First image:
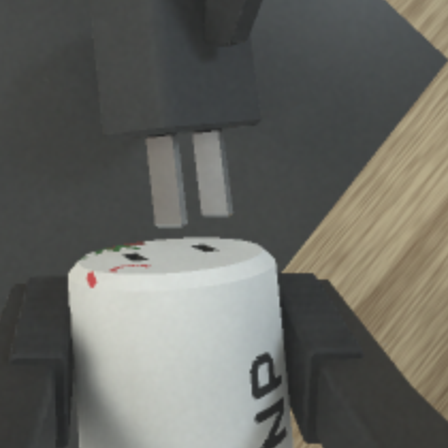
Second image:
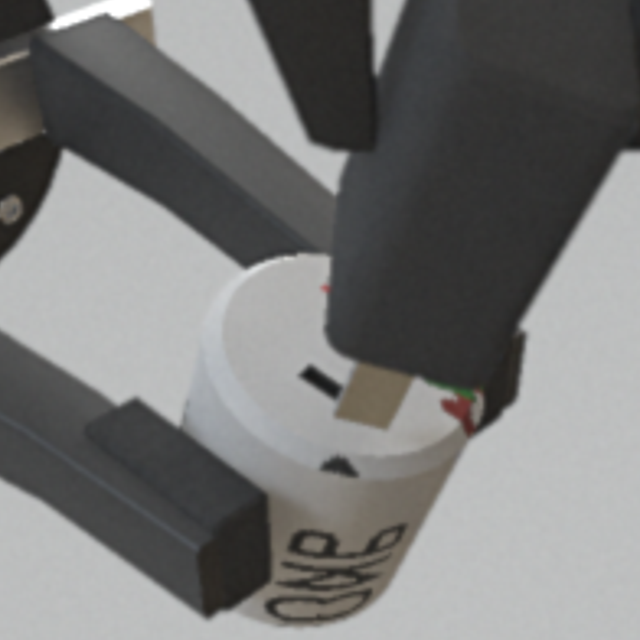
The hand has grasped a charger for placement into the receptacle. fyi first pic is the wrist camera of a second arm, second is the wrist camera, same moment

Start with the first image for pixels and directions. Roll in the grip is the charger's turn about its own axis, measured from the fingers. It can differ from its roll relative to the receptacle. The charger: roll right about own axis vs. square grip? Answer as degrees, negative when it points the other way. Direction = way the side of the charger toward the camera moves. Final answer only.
-1.4

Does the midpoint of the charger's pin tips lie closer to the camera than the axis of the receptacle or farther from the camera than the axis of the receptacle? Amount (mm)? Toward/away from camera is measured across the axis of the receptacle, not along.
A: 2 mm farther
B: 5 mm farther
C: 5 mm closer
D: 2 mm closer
B

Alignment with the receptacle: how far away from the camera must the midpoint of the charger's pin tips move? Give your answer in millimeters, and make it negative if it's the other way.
-5

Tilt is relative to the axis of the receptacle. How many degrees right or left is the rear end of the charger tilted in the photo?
1.5° left.

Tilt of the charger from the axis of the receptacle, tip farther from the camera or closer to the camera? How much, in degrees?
1.3° closer

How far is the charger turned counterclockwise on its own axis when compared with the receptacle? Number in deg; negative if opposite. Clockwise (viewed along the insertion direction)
+28.3

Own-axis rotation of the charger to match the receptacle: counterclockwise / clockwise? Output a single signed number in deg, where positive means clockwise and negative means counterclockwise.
+28.3

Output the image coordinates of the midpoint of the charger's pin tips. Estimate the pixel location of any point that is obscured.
[195, 221]

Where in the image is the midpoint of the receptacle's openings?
[170, 252]

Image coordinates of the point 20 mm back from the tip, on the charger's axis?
[182, 110]

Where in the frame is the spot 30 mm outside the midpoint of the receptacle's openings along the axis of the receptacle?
[155, 79]

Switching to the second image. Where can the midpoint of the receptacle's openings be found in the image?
[358, 358]

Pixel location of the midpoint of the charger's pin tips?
[362, 378]

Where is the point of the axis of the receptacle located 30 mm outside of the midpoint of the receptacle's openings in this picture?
[436, 161]

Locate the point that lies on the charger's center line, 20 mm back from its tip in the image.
[421, 252]

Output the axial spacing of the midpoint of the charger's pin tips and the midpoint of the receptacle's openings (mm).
4

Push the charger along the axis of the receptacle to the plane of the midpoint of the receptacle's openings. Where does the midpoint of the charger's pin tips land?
[353, 402]

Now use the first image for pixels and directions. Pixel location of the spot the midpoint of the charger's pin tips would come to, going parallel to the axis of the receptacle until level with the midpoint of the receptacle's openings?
[197, 245]

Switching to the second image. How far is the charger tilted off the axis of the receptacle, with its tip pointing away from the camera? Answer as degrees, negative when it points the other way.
-0.6
